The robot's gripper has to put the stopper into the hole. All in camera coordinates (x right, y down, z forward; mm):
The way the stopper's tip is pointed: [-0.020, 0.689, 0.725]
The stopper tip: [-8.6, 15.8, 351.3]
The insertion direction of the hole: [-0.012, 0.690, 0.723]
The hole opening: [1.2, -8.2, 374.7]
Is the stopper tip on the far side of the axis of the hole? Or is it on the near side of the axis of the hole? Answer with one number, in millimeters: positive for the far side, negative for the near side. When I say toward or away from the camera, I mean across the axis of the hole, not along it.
-33.5
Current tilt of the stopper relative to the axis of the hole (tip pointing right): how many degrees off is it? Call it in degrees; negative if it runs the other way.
-0.5
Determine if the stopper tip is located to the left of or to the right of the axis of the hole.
left
